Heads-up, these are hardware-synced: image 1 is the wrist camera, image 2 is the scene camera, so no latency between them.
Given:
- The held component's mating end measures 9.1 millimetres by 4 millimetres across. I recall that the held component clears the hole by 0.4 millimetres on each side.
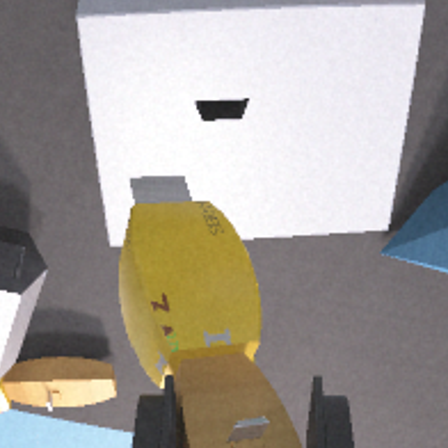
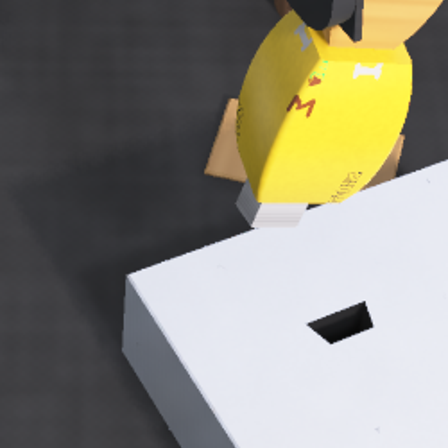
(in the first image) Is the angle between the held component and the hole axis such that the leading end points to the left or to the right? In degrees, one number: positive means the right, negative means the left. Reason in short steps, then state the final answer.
Leading end at (154, 184)
30 mm back along its center line: (201, 343)
If it were straight, that would be at (156, 338)
The difference has a component of 45.0 px to the right
At about 7.37 px/mm, that's 45.0 / 7.37 = 6.1 mm
Its tail end leans asin(6.1 / 30) = 12° that way, so its leading end points to the left
So: -12
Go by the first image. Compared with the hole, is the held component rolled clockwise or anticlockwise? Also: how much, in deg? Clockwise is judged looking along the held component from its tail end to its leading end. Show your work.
Across its leading end, its midline runs from (127, 185) to (180, 183)
Matched to the hole, that would run from (127, 189) to (181, 178)
So it's rolled about 13° clockwise
So: 13 deg clockwise
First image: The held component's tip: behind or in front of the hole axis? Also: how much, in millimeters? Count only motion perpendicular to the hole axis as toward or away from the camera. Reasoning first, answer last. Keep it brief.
The first image: leading end at (154, 184), hole at (222, 110)
The second image: leading end at (269, 216), hole at (343, 324)
Let g be the gap along the axis, d the offset away from the first image's camera, and s the offset to the right in the first image
s ≈ -12.1 mm
In the first image it looks 10.6 mm out along the axis: 0.63 g + 0.77 d + 0.05 s = 10.6
In the second image it looks 12.1 mm out along the axis: 0.64 g - 0.59 d + 0.49 s = 12.1
Solving: g = 23.7 mm, d = -4.8 mm
So: 4.8 mm in front
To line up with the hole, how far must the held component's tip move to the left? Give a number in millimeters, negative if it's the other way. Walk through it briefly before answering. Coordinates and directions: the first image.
Leading end at (154, 184), hole at (222, 110)
Gap along the axis ≈ 23.9 mm
Pushed straight in, it lands at (154, 91)
Its miss has a component of 66.9 px to the left
Scale that way ≈ 5.51 px/mm
Offset = 66.9 / 5.51 = 12.1 mm
So: -12.1
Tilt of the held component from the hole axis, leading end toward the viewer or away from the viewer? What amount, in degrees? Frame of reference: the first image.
5 deg toward
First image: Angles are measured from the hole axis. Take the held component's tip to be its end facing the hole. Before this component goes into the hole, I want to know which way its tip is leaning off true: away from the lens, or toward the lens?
Toward the lens
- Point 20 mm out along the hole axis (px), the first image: (229, 185)
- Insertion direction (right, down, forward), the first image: [-0.08, -0.66, 0.75]
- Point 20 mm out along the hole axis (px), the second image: (361, 232)
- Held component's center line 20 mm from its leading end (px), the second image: (318, 112)
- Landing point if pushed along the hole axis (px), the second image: (254, 327)
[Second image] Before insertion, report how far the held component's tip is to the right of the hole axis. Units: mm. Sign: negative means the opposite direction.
-12.7
